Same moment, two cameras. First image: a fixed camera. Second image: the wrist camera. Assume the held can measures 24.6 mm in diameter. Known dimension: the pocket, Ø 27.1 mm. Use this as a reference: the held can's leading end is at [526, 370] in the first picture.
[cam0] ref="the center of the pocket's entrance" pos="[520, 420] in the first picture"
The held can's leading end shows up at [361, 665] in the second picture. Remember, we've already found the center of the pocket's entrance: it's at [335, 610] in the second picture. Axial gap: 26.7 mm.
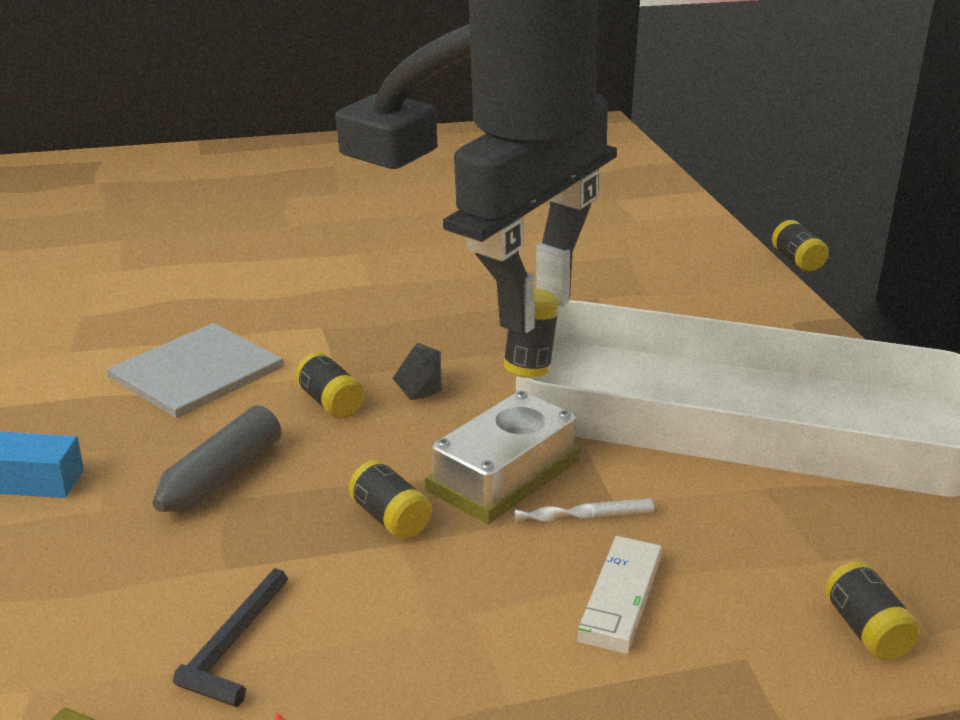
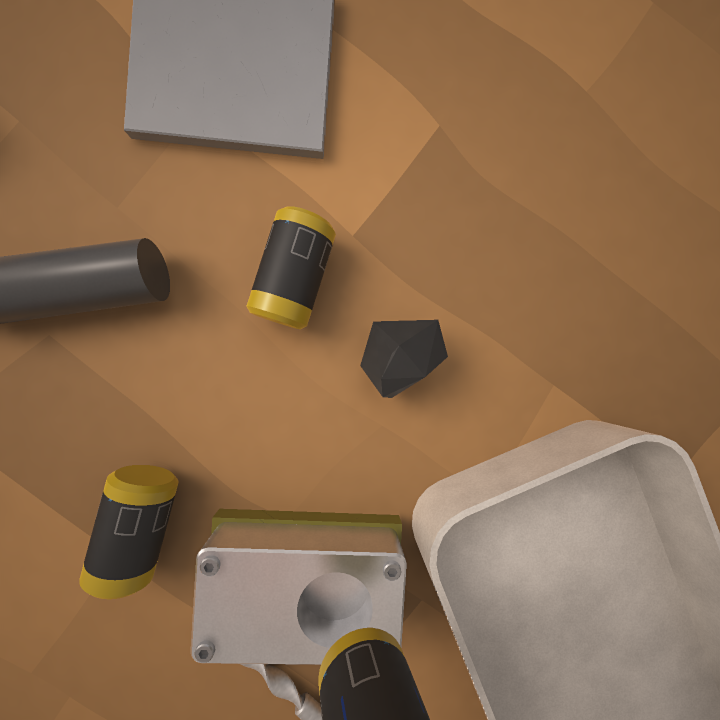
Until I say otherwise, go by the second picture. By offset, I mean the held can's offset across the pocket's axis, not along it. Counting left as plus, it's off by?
-7.7 mm

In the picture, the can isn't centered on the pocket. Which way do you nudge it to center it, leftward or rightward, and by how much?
Leftward, 7.7 mm

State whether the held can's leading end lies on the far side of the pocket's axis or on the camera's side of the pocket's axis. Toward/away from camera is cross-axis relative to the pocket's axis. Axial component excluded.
Camera's side

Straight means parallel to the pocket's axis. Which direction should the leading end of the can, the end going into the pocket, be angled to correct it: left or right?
right

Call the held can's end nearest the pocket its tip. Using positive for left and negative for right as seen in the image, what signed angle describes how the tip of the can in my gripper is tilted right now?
9°
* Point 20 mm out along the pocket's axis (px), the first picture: [521, 388]
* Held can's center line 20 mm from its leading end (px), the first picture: [530, 335]
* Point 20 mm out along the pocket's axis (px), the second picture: [334, 656]
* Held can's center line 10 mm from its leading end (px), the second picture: [369, 698]
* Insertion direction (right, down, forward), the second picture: [-0.06, 0.00, 1.00]
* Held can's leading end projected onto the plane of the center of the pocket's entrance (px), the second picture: [356, 601]
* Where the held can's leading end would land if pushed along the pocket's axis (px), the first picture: [524, 412]

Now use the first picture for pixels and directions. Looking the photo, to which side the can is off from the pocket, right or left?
Right

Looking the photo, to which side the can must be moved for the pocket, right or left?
Left
